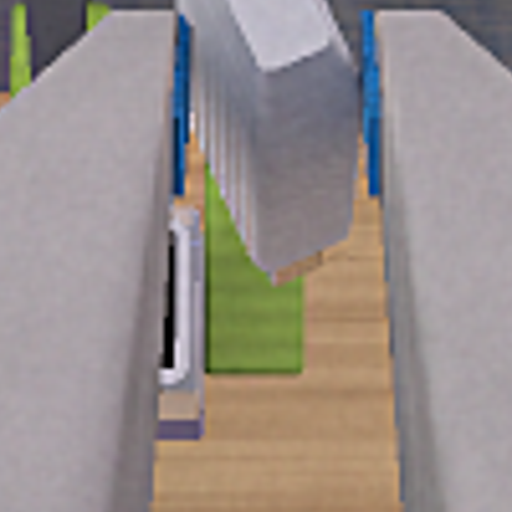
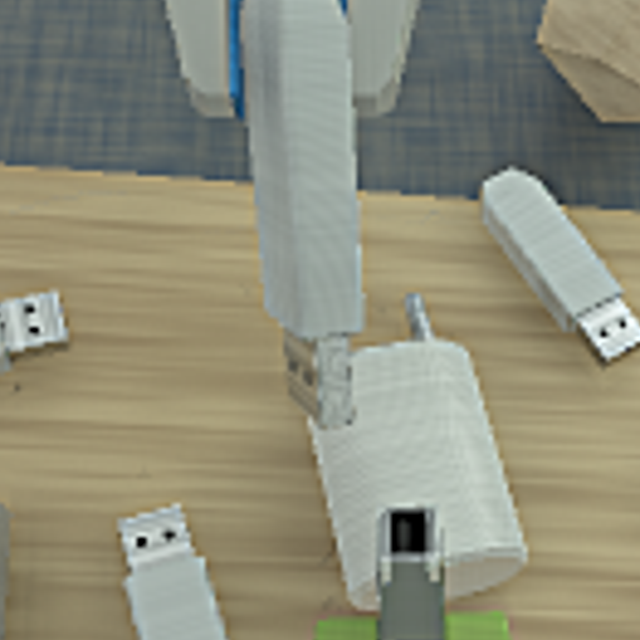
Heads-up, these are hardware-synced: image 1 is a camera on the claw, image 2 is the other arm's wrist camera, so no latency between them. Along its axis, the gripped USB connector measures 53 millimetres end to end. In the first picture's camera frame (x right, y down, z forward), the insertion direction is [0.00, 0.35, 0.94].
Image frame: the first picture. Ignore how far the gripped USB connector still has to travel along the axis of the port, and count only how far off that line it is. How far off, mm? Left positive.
-10.8 mm
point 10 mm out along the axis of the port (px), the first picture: [141, 272]
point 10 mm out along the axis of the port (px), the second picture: [406, 467]
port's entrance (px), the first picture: [146, 299]
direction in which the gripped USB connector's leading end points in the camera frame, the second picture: [-0.01, 0.89, 0.45]
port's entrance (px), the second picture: [408, 531]

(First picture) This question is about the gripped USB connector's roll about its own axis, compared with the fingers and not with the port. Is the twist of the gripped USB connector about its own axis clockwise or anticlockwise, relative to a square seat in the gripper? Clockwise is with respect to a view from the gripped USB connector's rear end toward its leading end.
anticlockwise
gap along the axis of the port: 19.7 mm
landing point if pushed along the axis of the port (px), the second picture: [329, 544]
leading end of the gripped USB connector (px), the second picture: [320, 411]
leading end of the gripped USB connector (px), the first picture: [268, 212]
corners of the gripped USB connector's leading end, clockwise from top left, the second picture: [287, 399], [319, 392], [354, 423], [321, 430]
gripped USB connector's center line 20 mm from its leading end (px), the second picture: [309, 258]
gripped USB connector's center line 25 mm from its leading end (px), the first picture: [268, 123]
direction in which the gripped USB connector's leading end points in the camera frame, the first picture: [0.00, 0.35, 0.94]
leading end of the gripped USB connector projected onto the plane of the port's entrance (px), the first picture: [269, 268]

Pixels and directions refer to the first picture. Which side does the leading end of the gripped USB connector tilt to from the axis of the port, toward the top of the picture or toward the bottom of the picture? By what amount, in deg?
down, 0.2°

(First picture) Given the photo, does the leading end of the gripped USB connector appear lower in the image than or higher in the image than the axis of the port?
higher

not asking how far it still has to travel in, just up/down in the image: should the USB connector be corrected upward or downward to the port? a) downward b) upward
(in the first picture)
a

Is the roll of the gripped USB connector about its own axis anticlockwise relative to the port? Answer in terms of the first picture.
yes
